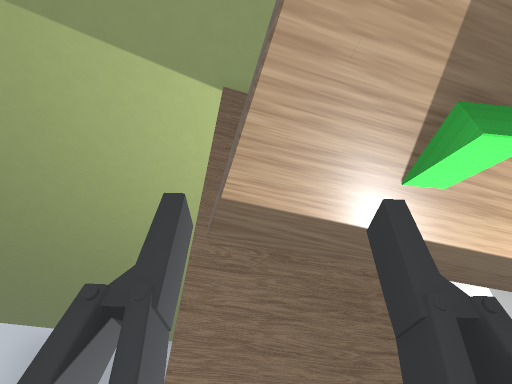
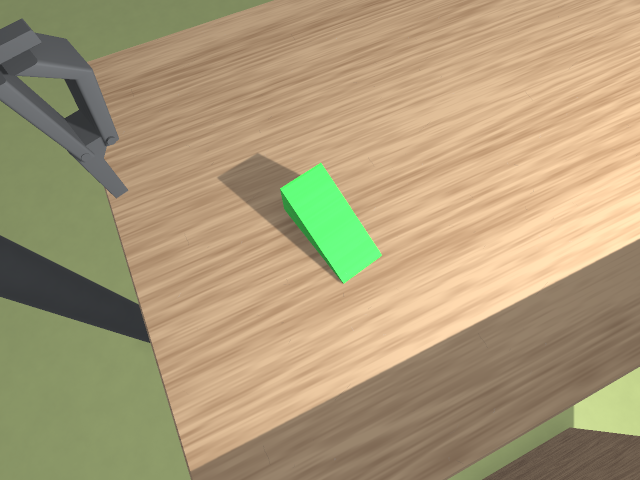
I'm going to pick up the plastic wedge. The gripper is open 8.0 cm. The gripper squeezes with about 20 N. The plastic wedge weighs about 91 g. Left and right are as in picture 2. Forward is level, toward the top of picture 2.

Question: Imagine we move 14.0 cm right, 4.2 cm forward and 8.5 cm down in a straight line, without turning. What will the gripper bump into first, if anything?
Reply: Nothing
